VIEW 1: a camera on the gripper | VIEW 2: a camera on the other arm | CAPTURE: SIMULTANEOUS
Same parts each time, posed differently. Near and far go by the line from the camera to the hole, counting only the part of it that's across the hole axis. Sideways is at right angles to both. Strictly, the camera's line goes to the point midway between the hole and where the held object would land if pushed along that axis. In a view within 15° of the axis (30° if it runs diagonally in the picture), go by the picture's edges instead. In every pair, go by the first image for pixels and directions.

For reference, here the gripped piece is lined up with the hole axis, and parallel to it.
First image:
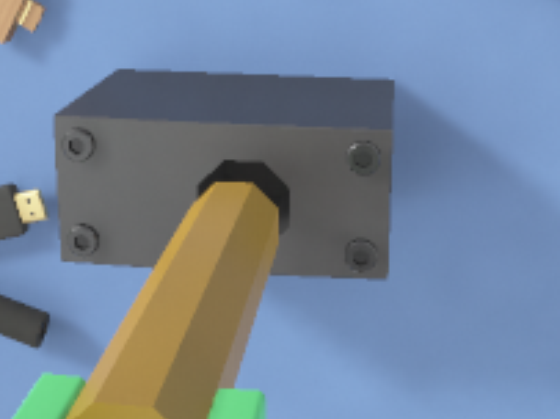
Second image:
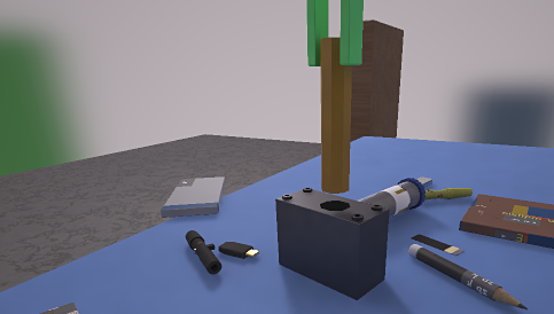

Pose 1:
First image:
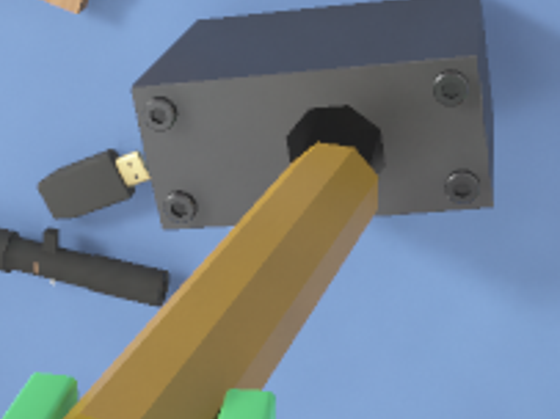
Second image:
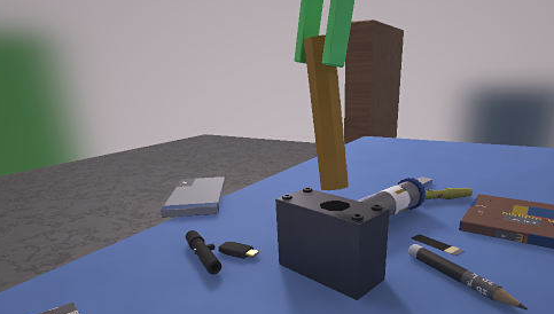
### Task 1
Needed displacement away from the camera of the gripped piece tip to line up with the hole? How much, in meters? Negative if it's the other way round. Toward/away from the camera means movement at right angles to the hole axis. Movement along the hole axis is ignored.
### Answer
-0.0010
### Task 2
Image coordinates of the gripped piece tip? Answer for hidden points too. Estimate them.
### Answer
(334, 186)
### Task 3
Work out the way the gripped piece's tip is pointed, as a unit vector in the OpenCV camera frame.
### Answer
[0.22, -0.30, 0.93]

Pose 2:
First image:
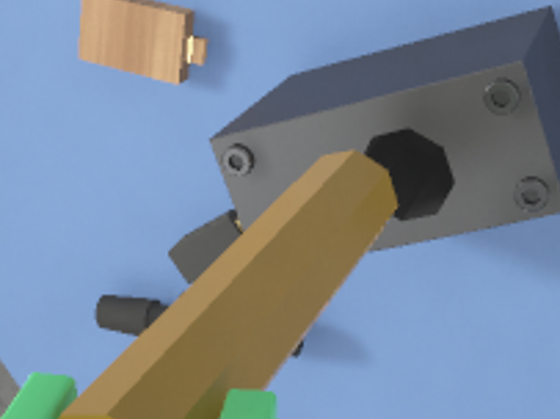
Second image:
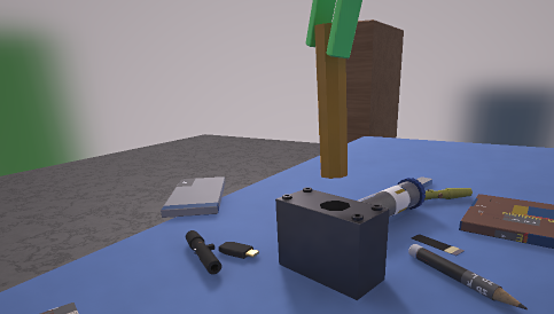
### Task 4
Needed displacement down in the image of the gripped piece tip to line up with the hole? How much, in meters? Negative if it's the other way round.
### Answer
0.0028
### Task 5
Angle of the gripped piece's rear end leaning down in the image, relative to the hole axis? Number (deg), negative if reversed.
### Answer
1
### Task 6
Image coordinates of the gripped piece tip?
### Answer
(351, 194)
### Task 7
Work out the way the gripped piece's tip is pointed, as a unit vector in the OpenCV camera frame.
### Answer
[0.26, -0.28, 0.92]

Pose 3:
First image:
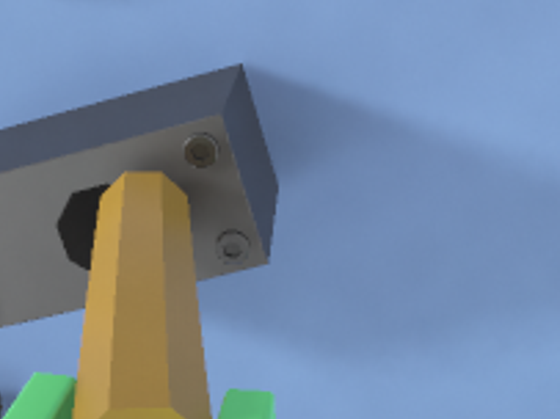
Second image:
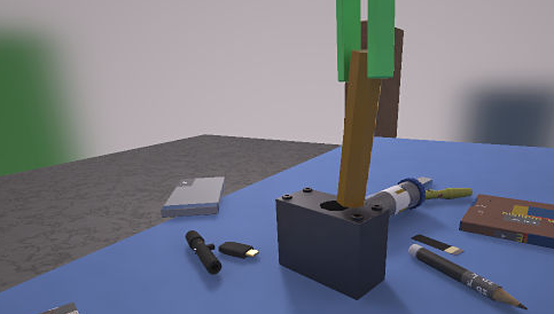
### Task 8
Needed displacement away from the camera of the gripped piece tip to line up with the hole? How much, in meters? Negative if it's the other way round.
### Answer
0.0091
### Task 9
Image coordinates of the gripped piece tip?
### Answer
(144, 213)
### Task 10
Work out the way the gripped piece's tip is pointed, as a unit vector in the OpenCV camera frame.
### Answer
[-0.26, -0.21, 0.94]
